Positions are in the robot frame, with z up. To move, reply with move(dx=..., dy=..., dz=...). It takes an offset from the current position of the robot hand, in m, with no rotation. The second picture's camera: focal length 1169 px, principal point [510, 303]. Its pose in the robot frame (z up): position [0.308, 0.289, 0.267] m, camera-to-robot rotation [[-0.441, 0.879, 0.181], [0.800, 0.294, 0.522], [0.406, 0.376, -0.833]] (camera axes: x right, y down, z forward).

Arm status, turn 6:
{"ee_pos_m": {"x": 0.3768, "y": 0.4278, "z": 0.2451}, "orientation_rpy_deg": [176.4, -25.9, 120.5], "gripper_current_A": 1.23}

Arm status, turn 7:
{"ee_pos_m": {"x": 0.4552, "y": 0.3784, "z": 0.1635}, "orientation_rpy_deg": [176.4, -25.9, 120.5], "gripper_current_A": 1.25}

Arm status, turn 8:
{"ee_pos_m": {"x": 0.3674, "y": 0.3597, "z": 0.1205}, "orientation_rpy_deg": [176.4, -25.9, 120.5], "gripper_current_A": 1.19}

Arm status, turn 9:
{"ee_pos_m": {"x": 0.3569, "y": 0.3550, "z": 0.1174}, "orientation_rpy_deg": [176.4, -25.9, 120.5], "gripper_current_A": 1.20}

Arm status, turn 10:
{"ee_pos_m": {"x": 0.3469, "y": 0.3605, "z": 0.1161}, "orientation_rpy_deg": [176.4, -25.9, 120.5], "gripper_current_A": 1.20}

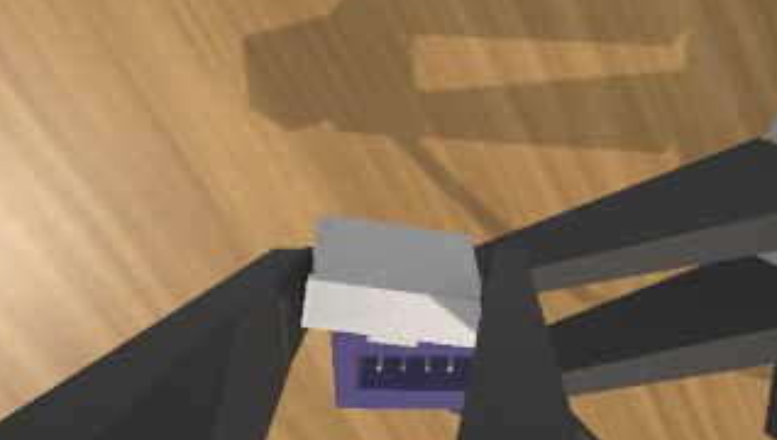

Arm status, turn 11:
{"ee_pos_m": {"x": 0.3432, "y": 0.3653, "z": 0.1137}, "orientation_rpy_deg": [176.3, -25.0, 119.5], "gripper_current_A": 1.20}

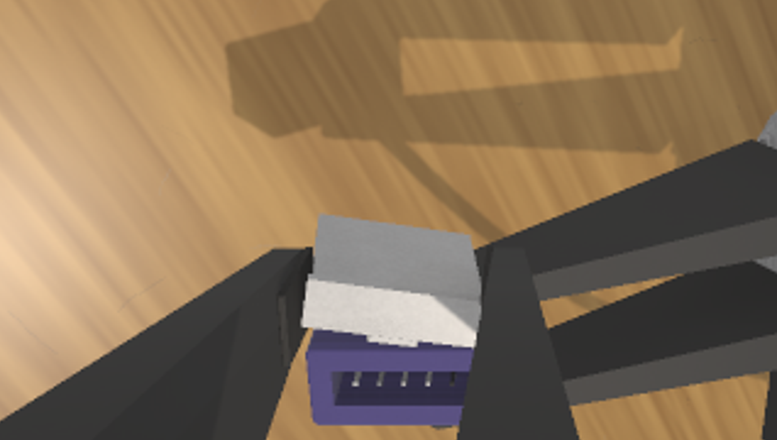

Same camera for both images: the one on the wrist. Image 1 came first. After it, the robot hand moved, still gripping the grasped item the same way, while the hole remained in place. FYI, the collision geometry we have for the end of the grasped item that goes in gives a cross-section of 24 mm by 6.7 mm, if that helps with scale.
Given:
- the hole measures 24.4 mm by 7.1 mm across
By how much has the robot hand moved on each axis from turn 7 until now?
{"x": -0.1120, "y": -0.0131, "z": -0.0498}

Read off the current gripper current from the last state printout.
1.20 A

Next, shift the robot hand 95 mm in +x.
move(dx=0.0950, dy=0.0000, dz=0.0000)
